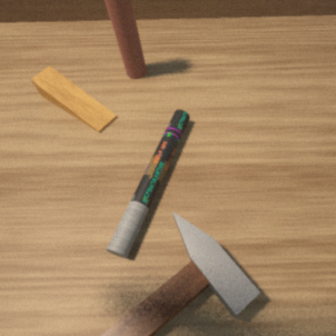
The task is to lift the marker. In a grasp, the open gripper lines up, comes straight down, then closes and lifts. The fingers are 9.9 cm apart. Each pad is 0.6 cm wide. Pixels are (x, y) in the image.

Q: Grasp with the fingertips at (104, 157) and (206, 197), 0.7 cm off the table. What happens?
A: It's held firmly, and lifts cleanly.
